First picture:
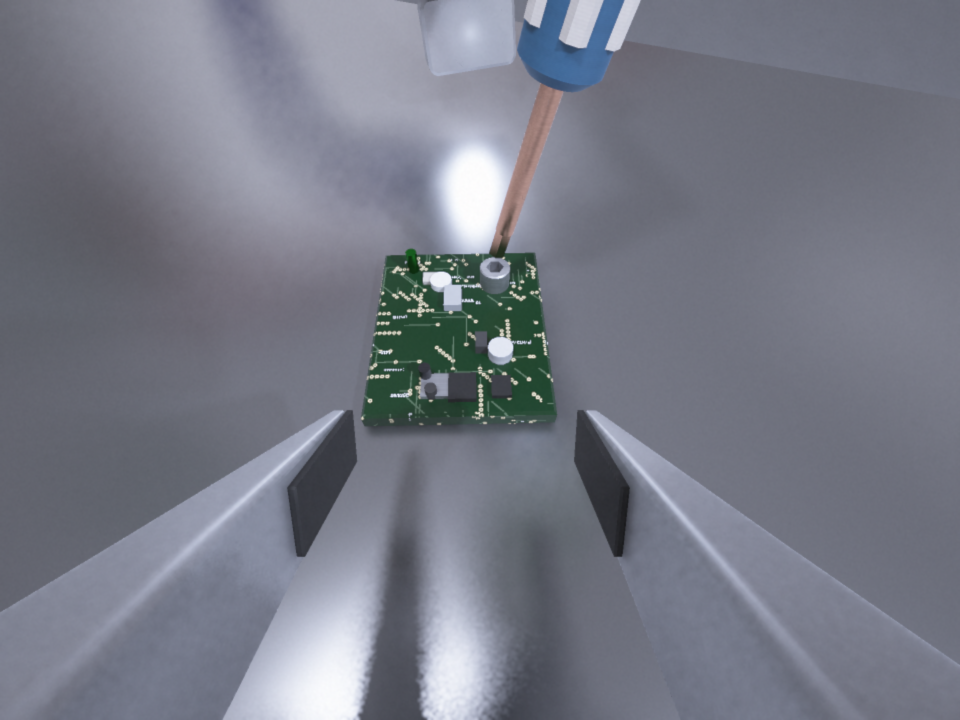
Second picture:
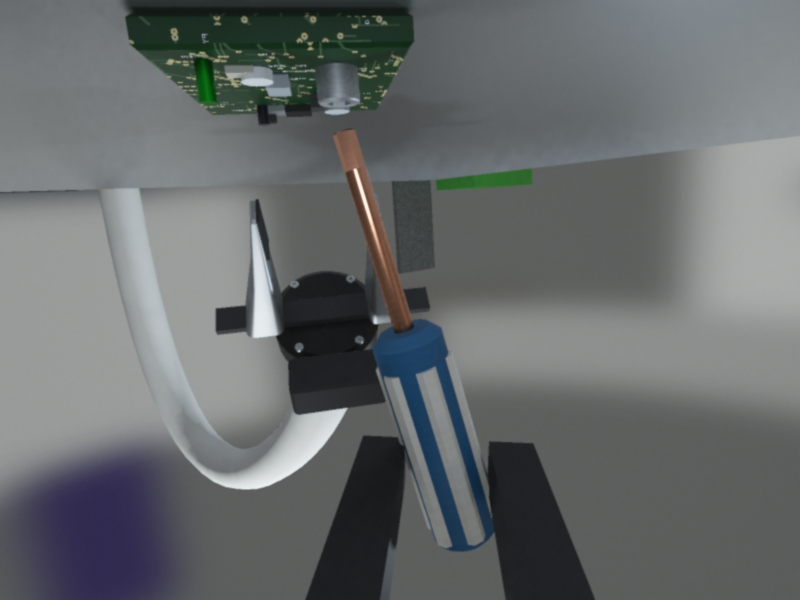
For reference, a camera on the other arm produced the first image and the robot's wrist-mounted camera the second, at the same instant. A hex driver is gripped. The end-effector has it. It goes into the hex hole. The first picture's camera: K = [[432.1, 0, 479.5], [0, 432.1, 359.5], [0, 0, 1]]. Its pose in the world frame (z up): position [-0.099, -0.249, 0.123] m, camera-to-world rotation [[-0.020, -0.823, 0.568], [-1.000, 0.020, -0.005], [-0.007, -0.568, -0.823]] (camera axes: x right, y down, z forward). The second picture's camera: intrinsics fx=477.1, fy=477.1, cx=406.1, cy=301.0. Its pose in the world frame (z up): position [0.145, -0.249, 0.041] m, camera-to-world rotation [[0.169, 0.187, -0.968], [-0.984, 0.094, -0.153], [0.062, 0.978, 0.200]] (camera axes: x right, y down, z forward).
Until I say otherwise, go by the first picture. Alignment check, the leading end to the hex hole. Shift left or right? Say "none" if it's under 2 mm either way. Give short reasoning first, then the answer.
Leading end at [496, 253], hex hole at [494, 267]
Gap along the axis ≈ 6.7 mm
Pushed straight in, it lands at [496, 268]
Its miss has a component of 1.4 px right
Scale that way ≈ 2.83 px/mm
Offset = 1.4 / 2.83 = 0.5 mm
Answer: none
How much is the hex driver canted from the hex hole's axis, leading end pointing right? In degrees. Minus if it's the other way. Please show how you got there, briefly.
Leading end at [496, 253]
50 mm back along its center line: [547, 102]
If it were straight, that would be at [501, 96]
The difference has a component of 45.6 px right
At about 4.06 px/mm, that's 45.6 / 4.06 = 11.2 mm
Its back end leans asin(11.2 / 50) = 13° that way, so its leading end points left
Answer: -13
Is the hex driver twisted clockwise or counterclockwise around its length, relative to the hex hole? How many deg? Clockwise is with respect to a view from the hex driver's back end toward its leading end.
Counterclockwise, 14 degrees
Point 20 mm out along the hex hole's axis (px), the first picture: [496, 219]
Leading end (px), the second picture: [343, 131]
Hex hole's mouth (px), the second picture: [339, 103]
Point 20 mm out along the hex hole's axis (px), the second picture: [346, 183]
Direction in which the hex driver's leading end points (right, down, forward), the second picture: [-0.28, -0.93, -0.24]
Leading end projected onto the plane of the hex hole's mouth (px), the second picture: [341, 104]
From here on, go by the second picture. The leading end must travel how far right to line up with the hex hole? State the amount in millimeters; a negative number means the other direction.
-0.4
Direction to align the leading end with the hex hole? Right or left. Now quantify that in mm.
Left, 0.4 mm
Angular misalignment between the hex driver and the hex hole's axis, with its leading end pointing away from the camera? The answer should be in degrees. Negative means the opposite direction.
-1
